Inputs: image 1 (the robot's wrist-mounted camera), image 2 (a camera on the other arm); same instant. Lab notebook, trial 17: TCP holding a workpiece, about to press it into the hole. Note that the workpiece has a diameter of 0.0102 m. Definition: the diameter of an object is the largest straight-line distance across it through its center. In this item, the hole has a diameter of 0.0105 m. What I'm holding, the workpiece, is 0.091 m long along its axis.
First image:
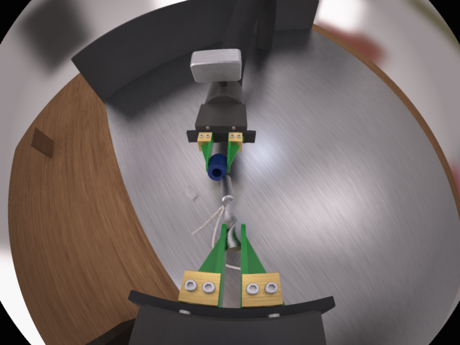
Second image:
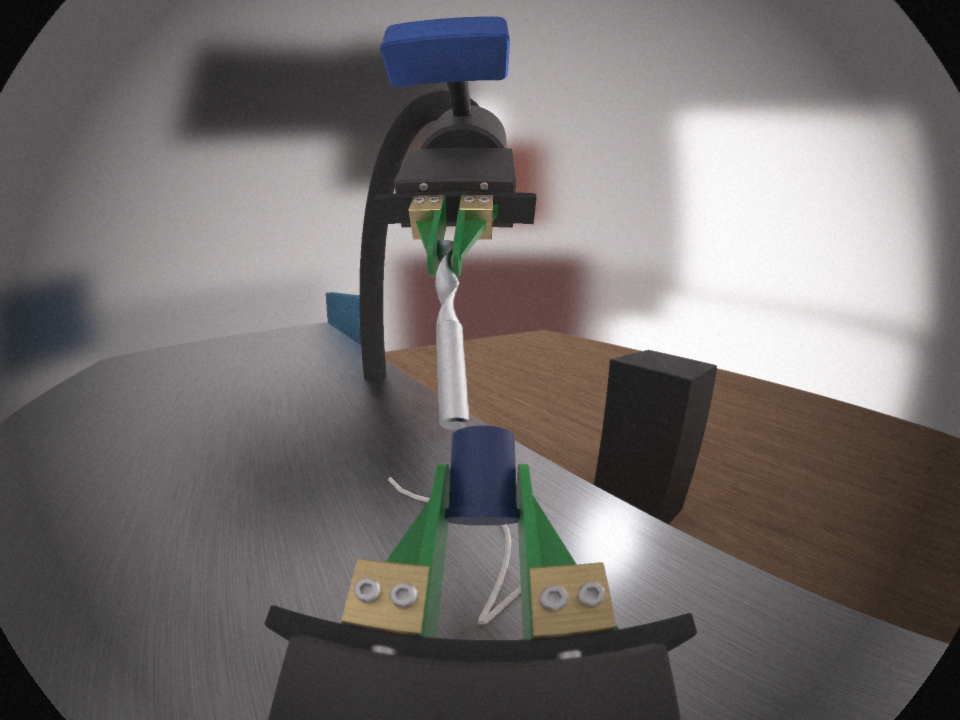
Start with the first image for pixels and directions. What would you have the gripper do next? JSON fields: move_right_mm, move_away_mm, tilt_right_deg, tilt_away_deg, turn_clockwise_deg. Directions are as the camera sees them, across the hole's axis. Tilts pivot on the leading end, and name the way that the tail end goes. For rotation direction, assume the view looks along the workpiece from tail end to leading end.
{"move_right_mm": -10.1, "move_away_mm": -2.5, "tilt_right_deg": -5, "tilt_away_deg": 5, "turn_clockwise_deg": 0}
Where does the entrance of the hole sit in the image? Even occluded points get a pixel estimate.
x=216, y=172
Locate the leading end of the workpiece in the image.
x=225, y=179
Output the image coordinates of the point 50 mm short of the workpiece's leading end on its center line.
x=229, y=207
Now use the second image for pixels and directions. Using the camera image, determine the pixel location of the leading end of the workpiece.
x=454, y=425
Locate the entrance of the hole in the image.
x=483, y=437
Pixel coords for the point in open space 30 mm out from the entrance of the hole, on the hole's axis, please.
x=483, y=359
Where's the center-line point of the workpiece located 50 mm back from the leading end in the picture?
x=448, y=308
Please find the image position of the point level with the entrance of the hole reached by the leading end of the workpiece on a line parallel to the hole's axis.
x=454, y=442
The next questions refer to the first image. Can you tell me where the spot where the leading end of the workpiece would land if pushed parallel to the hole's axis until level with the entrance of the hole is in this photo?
x=225, y=176
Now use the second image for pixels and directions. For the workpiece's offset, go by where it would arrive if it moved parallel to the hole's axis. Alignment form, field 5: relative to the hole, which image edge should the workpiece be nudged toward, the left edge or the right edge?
Right edge
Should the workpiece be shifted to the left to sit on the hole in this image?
No
